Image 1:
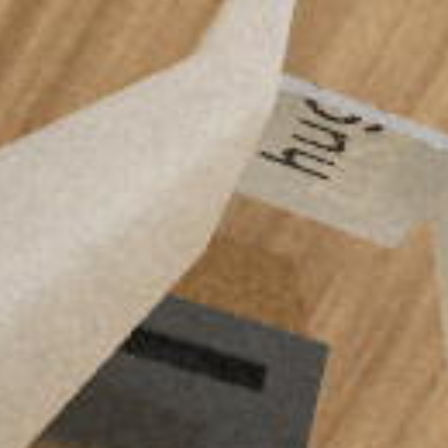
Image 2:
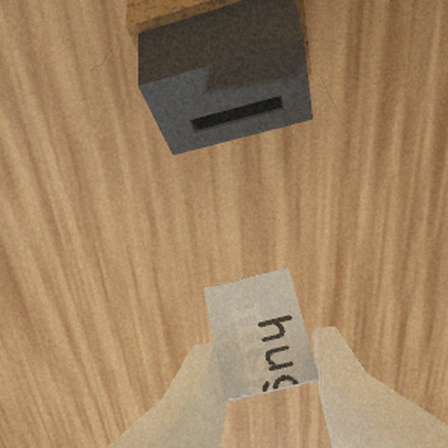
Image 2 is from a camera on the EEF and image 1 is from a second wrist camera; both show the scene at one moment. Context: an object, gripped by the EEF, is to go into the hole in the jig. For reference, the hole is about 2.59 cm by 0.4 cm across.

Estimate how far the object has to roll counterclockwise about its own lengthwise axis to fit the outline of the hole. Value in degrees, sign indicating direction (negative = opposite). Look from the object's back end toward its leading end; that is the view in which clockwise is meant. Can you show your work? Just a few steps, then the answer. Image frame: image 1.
Across its leading end, its midline runs from (228, 181) to (395, 243)
Matched to the hole, that would run from (226, 187) to (397, 236)
So it's rolled about 5° clockwise
Answer: 5

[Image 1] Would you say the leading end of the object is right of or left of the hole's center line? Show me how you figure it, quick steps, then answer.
Leading end at (311, 212), hole at (189, 356)
Gap along the axis ≈ 45.1 mm
Pushed straight in, it lands at (241, 275)
Its miss has a component of 49.6 px right
Scale that way ≈ 5.82 px/mm
Offset = 49.6 / 5.82 = 8.5 mm
Answer: Right

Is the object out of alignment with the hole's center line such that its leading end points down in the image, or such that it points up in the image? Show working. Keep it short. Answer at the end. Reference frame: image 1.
Leading end at (311, 212)
30 mm back along its center line: (362, 119)
If it were straight, that would be at (385, 145)
The difference has a component of 24.9 px up in the image
At about 8.68 px/mm, that's 24.9 / 8.68 = 2.9 mm
Its back end leans asin(2.9 / 30) = 6° that way, so its leading end points down in the image
Answer: Down

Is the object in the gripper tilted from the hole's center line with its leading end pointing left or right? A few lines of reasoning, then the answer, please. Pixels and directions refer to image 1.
Leading end at (311, 212)
30 mm back along its center line: (362, 119)
If it were straight, that would be at (385, 145)
The difference has a component of 21.3 px left
At about 8.64 px/mm, that's 21.3 / 8.64 = 2.5 mm
Its back end leans asin(2.5 / 30) = 5° that way, so its leading end points right
Answer: Right

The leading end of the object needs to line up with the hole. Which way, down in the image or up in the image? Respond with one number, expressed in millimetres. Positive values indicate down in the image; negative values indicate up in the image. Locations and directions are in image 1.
13.4
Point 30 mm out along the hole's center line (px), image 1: (225, 329)
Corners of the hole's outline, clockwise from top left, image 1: (118, 320), (266, 366), (260, 391), (110, 345)
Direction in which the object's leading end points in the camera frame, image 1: [-0.16, 0.52, 0.84]
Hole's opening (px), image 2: (236, 115)
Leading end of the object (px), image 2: (246, 279)
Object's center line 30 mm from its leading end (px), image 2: (270, 383)
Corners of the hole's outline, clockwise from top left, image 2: (191, 121), (280, 97), (282, 108), (196, 131)
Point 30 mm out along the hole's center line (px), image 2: (246, 197)
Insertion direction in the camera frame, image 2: [-0.08, -0.90, 0.42]
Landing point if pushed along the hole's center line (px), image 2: (233, 156)

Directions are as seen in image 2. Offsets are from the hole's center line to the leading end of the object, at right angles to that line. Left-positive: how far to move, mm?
-2.5 mm

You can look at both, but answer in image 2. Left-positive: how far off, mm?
2.5 mm
